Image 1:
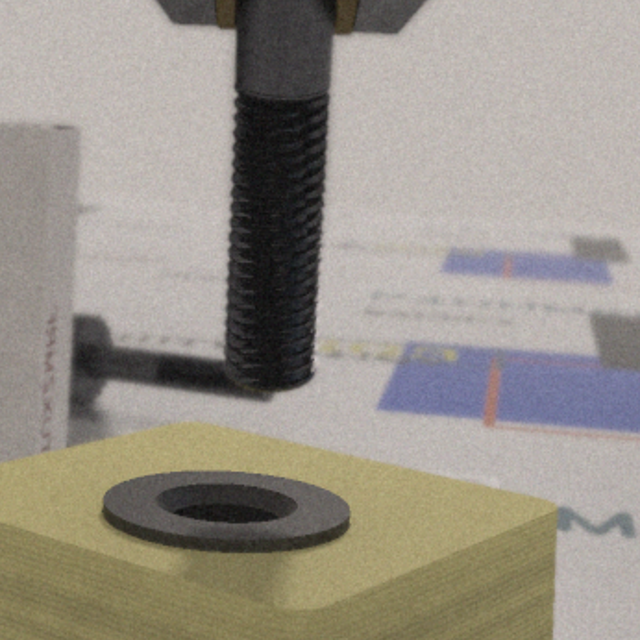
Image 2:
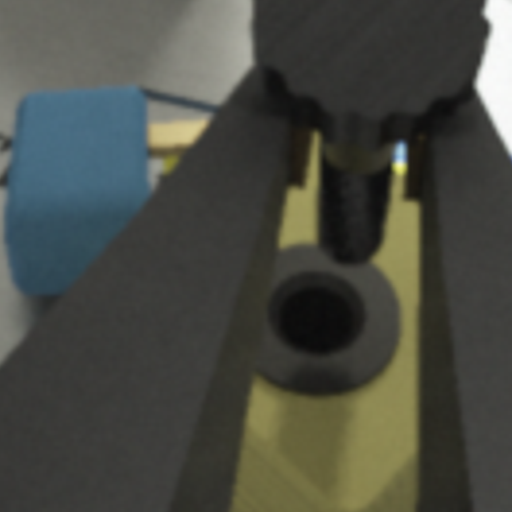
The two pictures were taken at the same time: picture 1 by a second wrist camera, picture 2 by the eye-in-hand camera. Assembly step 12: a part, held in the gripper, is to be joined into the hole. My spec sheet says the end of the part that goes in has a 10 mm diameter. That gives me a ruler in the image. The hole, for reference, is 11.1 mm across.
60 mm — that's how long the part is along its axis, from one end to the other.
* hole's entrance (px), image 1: [226, 502]
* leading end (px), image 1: [269, 370]
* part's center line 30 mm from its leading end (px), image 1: [281, 98]
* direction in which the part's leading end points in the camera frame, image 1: [-0.03, 0.96, 0.27]
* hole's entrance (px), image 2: [316, 312]
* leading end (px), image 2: [350, 233]
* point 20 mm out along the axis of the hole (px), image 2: [322, 221]
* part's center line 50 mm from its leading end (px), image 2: [366, 60]
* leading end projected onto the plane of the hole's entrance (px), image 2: [345, 288]
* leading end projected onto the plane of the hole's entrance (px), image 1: [264, 492]

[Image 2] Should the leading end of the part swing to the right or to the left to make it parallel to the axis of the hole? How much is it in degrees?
0°

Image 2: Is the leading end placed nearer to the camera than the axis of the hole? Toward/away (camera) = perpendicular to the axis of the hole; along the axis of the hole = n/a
no

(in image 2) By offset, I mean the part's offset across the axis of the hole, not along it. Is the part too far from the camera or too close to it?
Too far from the camera, by 4 mm.

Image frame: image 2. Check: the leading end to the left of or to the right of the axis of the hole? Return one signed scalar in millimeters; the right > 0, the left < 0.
4

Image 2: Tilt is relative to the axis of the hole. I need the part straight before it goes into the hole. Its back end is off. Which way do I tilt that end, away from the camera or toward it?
Away from the camera.

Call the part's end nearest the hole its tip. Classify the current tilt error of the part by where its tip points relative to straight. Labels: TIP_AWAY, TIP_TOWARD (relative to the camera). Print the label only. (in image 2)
TIP_AWAY

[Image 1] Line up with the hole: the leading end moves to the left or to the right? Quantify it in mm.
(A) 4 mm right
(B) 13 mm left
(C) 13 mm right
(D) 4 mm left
D

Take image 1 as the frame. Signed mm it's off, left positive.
-4 mm
